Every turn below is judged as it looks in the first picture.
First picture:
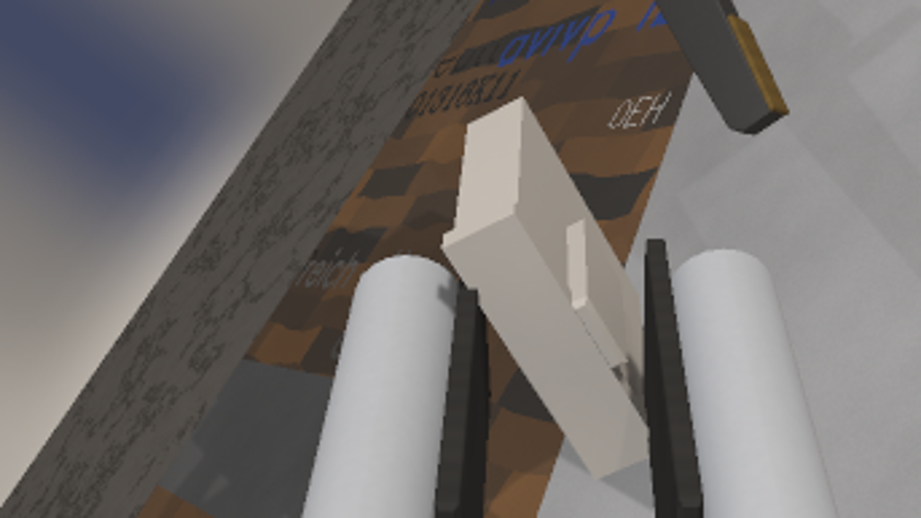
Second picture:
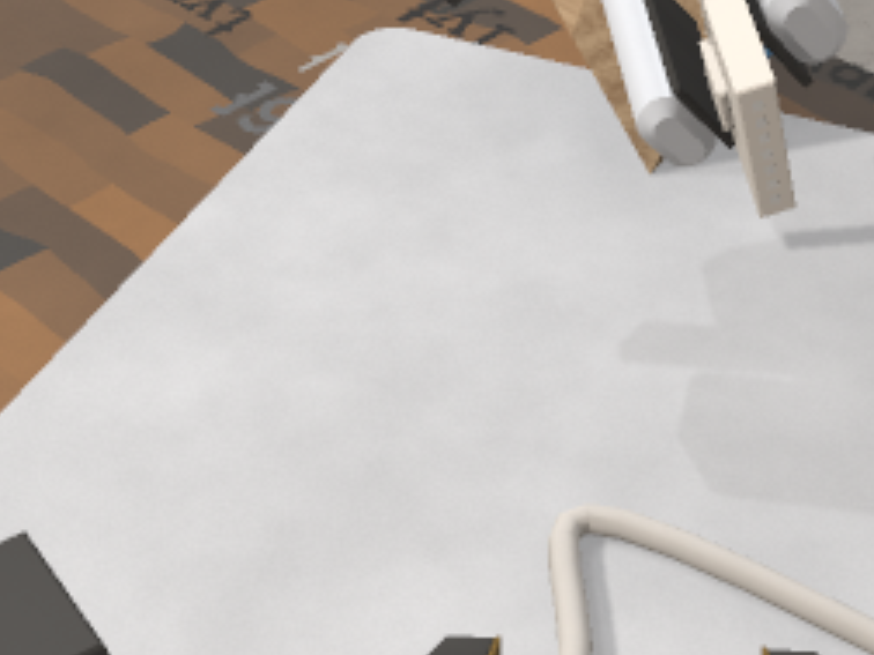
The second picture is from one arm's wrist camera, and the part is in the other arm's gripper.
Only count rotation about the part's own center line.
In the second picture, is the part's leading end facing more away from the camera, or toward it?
toward
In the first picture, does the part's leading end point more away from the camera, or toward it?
away
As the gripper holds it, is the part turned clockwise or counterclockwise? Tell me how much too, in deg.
counterclockwise, 27 deg
